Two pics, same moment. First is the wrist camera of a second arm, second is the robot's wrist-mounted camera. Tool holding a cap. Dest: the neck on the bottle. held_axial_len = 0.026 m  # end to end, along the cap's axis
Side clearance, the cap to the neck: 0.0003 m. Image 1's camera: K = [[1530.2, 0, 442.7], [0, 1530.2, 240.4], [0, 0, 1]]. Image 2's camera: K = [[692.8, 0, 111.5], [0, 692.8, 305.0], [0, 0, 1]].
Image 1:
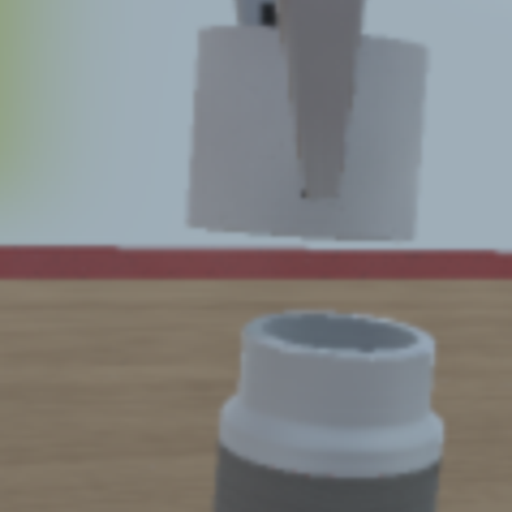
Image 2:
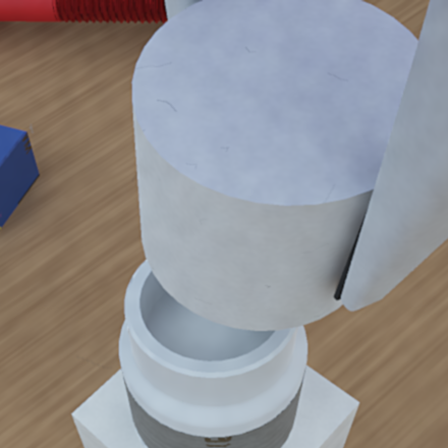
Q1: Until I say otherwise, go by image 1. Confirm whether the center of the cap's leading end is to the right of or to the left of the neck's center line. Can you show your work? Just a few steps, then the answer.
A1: Bottom at (301,232), neck at (340,332)
Gap along the axis ≈ 13.4 mm
Pushed straight on, it lands at (293,328)
Its miss has a component of 47.4 px left
Scale that way ≈ 7.27 px/mm
Offset = 47.4 / 7.27 = 6.5 mm
Final answer: Left
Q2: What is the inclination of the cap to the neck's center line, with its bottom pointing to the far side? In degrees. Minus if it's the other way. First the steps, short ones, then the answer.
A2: If it were straight, the cap would be seen about 81° from end-on
It's seen about 88° from end-on
Its rear end leans 88 - 81 = 7° to the far side, so its bottom points to the near side
Final answer: -7
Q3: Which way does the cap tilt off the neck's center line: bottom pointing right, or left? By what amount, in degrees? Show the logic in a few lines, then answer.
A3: Bottom at (301,232)
10 mm back along its center line: (306,159)
If it were straight, that would be at (307,160)
The difference has a component of 1.2 px left
At about 7.39 px/mm, that's 1.2 / 7.39 = 0.2 mm
Its rear end leans asin(0.2 / 10) = 1° that way, so its bottom points right
Final answer: 1° right
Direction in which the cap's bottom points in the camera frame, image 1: [-0.07, 1.00, 0.04]
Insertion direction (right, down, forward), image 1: [-0.10, 0.98, 0.15]
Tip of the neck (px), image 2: (210,299)
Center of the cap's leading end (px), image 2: (255,229)
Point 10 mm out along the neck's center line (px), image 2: (210,257)
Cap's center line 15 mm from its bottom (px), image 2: (269,156)
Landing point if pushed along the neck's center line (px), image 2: (251,287)
